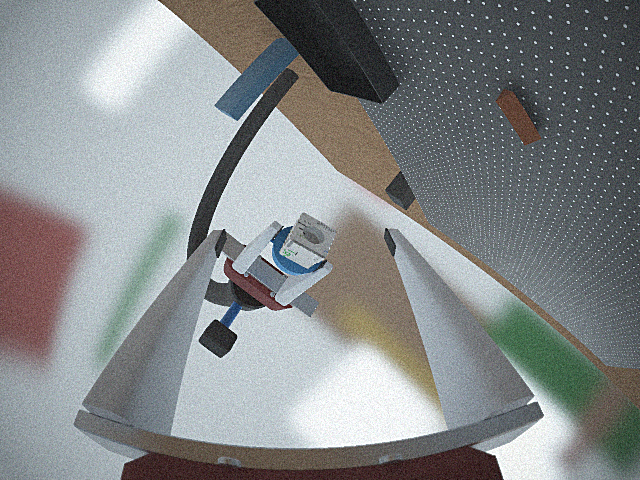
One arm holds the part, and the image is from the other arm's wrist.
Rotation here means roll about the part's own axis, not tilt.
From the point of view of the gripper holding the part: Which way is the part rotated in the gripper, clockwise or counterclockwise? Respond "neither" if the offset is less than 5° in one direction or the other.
Clockwise
